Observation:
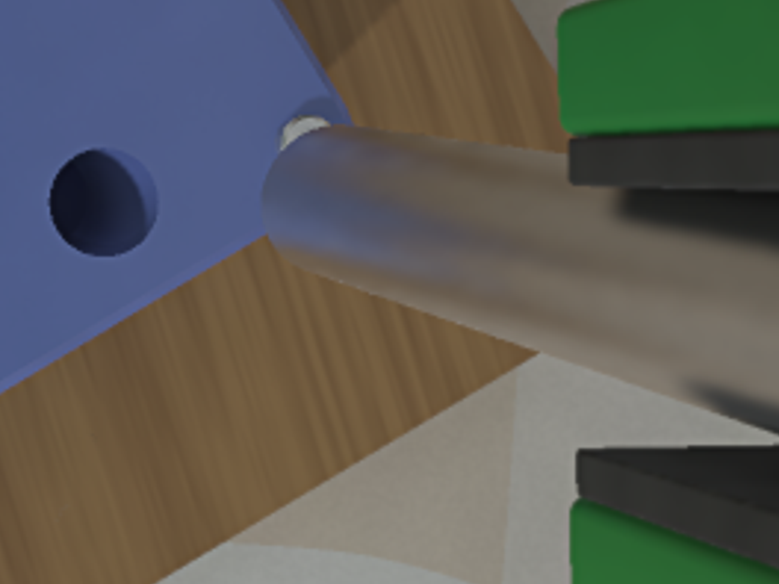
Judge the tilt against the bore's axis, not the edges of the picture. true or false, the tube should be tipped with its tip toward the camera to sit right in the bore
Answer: false
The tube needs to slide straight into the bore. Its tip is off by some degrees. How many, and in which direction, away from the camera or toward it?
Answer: 4 degrees, toward the camera.
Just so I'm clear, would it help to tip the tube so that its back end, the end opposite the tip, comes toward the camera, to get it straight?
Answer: Yes
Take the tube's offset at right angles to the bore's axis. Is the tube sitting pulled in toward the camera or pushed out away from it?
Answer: Pushed out away from the camera, 2.9 mm.
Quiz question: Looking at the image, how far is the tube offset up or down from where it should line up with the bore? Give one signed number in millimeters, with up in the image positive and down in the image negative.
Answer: +1.2 mm
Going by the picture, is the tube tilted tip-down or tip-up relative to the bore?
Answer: tip-up
